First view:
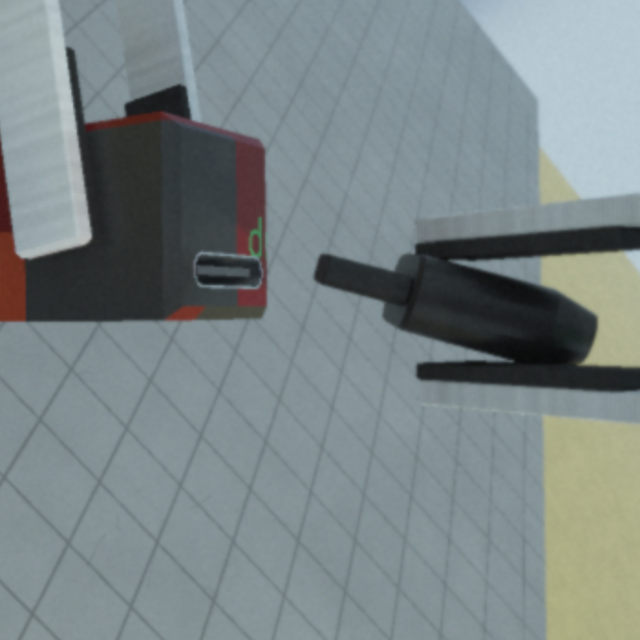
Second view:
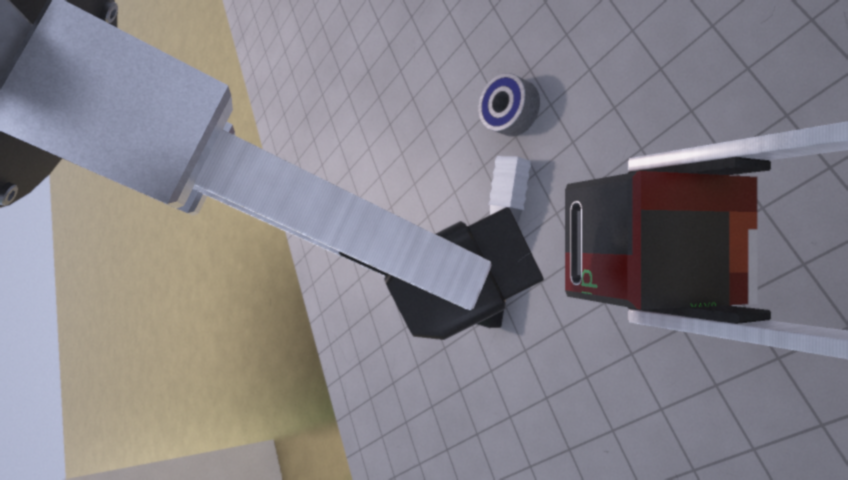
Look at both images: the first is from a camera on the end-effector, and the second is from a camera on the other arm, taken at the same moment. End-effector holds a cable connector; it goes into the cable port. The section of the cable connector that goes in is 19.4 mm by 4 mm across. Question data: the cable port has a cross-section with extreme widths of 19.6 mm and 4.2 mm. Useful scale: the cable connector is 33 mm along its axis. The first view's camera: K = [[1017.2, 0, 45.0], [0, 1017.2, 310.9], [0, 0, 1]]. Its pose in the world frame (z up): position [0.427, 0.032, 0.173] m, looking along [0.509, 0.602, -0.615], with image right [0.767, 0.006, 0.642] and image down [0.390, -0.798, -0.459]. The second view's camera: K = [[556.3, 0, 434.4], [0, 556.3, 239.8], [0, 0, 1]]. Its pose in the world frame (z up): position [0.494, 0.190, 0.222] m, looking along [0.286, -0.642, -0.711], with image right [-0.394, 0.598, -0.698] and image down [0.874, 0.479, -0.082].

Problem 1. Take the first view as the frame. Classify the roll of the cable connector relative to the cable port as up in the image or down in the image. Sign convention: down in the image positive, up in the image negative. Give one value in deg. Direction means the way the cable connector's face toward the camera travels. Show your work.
Across its tip, its midline runs from x=316, y=282 to x=324, y=253
Matched to the cable port, that would run from x=316, y=282 to x=324, y=253
So it's rolled about 0°
Answer: 0
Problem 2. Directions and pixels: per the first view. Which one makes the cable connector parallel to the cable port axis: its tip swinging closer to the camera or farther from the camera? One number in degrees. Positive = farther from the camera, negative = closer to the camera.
27
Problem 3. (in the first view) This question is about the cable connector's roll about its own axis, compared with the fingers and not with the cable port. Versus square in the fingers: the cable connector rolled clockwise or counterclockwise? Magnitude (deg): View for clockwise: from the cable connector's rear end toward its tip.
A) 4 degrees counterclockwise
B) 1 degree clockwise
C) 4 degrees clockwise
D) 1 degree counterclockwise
A
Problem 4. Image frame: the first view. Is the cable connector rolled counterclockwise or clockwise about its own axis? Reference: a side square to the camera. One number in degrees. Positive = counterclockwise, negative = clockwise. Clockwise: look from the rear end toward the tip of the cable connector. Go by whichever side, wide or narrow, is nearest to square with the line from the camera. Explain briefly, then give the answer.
Across its tip, its midline runs from x=316, y=282 to x=324, y=253
Square to the camera, that would run from x=316, y=282 to x=324, y=253
So it's rolled about 0°
Answer: 0
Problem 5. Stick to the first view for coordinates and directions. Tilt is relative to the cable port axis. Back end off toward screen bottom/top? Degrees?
Toward screen bottom, 18°
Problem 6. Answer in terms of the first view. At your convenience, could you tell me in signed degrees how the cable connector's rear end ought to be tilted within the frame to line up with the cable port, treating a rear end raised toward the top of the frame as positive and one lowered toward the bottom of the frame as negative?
+18°
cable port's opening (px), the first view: x=229, y=271
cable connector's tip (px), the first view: x=320, y=267
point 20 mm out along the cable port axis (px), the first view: x=366, y=265
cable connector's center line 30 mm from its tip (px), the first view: x=549, y=328
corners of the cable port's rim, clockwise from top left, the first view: x=195, y=253, x=260, y=258, x=260, y=286, x=195, y=284
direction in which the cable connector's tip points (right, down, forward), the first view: [-0.95, -0.27, 0.17]
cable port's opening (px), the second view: x=576, y=243
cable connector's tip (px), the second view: x=525, y=243
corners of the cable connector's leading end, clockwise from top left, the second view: x=506, y=206, x=509, y=206, x=545, y=281, x=541, y=278
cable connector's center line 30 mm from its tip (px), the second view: x=411, y=301
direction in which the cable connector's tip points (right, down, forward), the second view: [0.89, -0.45, 0.00]
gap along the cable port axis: 13.7 mm
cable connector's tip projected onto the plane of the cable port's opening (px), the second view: x=576, y=243
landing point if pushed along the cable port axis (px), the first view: x=229, y=271
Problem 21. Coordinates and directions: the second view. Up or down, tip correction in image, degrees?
Down 27°
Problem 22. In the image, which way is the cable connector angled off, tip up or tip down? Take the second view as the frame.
Tip up
